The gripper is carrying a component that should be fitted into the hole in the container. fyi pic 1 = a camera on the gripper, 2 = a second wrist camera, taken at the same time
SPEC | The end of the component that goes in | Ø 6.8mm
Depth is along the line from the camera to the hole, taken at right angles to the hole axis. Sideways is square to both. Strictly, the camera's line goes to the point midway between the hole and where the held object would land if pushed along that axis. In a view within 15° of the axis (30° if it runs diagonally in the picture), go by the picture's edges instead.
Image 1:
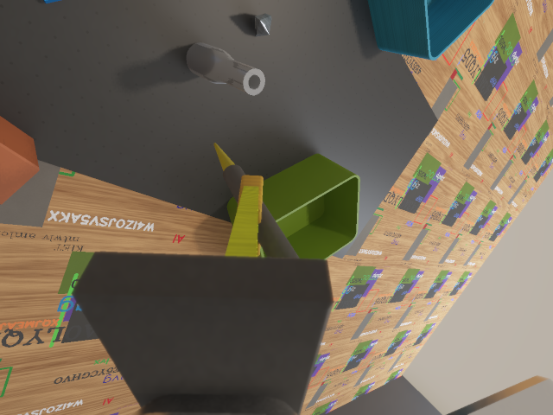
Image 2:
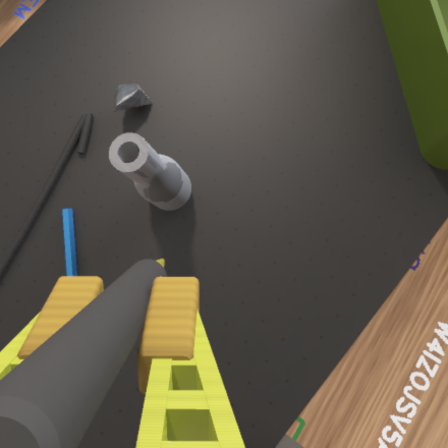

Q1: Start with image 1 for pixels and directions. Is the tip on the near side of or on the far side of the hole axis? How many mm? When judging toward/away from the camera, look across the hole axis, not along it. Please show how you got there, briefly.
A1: Image 1: tip at (214, 144), hole at (254, 82)
Image 2: tip at (162, 261), hole at (128, 152)
Let g be the gap along the axis, d the offset away from image 1's camera, and s the offset downward in image 1
s ≈ 38.1 mm
In image 1 it looks -8.2 mm out along the axis: 0.56 g + 0.82 d - 0.14 s = -8.2
In image 2 it looks 16.7 mm across the axis (down is positive): -1.0 d - 0.07 s = 16.7
Solving: g = 23.2 mm, d = -19.4 mm
Final answer: near side, 19.4 mm
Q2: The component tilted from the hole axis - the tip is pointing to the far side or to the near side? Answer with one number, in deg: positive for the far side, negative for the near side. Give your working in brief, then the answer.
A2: Tip at (214, 144)
50 mm back along its center line: (251, 204)
If it were straight, that would be at (270, 188)
The difference has a component of 7.4 px to the near side
At about 1.86 px/mm, that's 7.4 / 1.86 = 4.0 mm
Its tail end leans asin(4.0 / 50) = 5° that way, so its tip points to the far side
Final answer: 5
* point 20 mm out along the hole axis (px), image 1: (274, 90)
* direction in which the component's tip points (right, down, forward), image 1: [-0.41, -0.61, 0.68]
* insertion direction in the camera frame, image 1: [-0.57, -0.48, 0.67]
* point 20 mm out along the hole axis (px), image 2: (110, 136)
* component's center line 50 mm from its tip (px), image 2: (127, 304)
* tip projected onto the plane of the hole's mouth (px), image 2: (177, 263)
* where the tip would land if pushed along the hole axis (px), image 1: (195, 128)
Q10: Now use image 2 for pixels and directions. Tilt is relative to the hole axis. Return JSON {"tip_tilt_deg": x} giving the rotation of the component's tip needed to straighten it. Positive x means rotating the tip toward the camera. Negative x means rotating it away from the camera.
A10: {"tip_tilt_deg": 10}
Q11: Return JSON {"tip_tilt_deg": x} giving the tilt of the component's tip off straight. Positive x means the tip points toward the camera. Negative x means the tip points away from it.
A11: {"tip_tilt_deg": -10}
